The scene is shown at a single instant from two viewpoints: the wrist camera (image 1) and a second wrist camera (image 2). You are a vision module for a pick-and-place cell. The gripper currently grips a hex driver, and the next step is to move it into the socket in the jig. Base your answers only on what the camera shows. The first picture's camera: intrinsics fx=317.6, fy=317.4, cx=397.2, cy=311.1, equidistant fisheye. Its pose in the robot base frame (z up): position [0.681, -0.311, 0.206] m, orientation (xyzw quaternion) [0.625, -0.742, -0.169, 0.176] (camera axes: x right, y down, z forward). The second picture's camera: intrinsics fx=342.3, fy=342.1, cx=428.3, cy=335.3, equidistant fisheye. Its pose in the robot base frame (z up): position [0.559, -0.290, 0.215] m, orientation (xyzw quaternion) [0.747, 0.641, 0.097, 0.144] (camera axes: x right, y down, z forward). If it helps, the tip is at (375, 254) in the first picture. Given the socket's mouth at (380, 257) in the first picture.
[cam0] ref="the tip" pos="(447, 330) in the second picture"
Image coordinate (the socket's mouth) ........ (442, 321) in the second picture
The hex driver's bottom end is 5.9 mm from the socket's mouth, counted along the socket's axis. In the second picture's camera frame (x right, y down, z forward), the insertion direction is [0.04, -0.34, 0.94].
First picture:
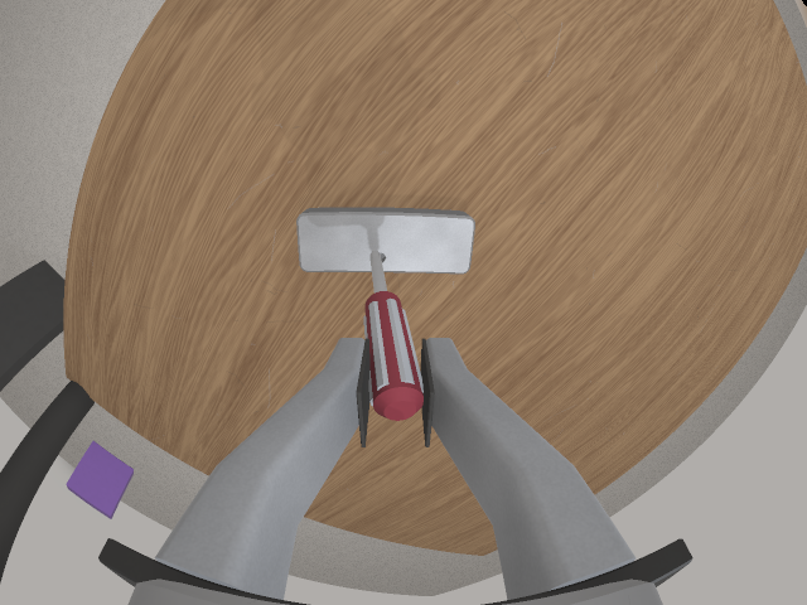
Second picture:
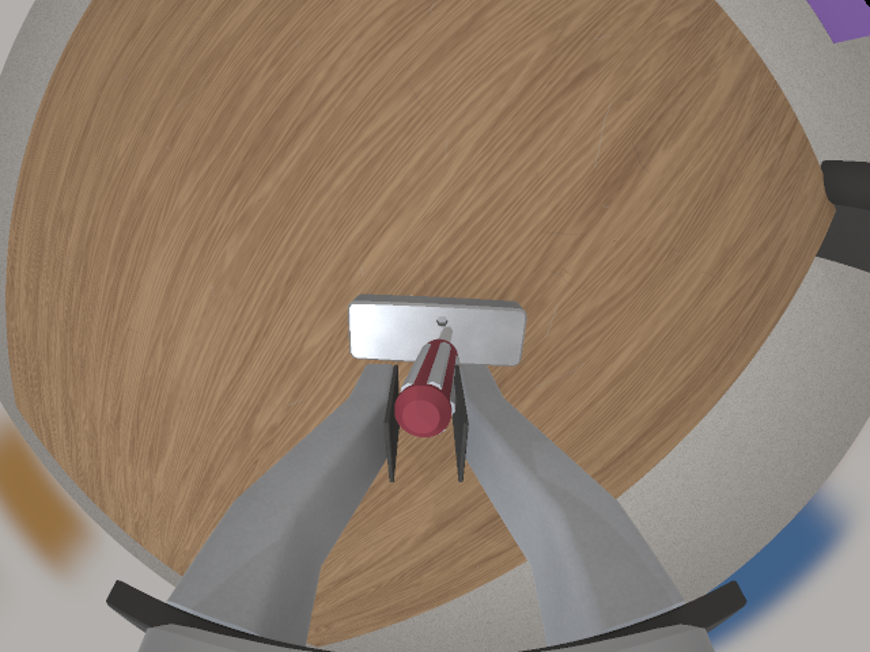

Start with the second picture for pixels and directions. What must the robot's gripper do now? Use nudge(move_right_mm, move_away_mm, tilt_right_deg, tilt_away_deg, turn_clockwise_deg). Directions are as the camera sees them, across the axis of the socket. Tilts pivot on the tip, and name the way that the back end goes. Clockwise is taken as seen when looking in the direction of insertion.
nudge(-3.0, -4.0, 4, 7, 2)
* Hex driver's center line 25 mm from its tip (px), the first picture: (378, 274)
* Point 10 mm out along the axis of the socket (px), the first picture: (380, 263)
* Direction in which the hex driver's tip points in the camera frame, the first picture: [-0.13, -0.57, 0.81]
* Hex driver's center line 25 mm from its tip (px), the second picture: (444, 340)
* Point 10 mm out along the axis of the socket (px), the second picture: (442, 326)
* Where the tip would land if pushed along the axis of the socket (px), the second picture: (447, 327)
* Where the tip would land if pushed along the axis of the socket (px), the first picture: (375, 251)

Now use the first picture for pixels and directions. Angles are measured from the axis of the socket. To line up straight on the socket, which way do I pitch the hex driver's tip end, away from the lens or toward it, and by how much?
Away from the lens, 7°

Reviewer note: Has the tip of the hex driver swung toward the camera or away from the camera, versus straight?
The tip has swung 7° toward the camera.
